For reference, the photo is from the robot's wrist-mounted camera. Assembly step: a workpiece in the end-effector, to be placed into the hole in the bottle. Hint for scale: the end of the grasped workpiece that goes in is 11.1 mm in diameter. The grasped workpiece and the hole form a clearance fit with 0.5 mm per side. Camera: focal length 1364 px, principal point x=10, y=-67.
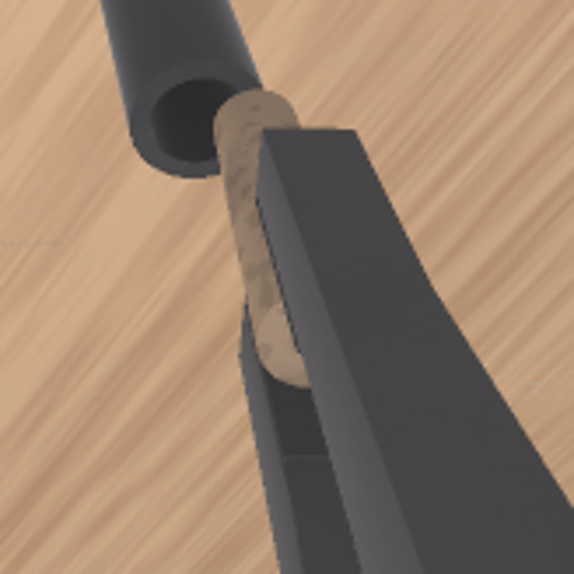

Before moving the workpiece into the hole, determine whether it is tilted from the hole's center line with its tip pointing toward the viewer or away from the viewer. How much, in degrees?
4.4° away
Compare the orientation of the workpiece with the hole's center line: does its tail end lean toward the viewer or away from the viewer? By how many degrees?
4.4° toward
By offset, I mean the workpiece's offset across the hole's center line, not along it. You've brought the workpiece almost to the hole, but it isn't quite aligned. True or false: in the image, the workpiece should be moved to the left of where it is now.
True
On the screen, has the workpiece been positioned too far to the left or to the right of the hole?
It has been positioned too far to the right.
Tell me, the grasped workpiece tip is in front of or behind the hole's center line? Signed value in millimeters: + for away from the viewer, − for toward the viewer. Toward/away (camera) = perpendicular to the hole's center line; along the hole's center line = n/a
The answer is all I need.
2.8
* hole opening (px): x=199, y=120
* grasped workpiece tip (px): x=255, y=126
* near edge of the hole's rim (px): x=186, y=81
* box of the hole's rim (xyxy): [150, 78, 249, 162]
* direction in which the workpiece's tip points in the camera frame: [0.01, -0.40, 0.92]
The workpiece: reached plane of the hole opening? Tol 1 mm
yes
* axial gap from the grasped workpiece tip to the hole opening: 0.5 mm
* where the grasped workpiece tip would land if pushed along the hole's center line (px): x=254, y=123
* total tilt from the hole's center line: 4.9°
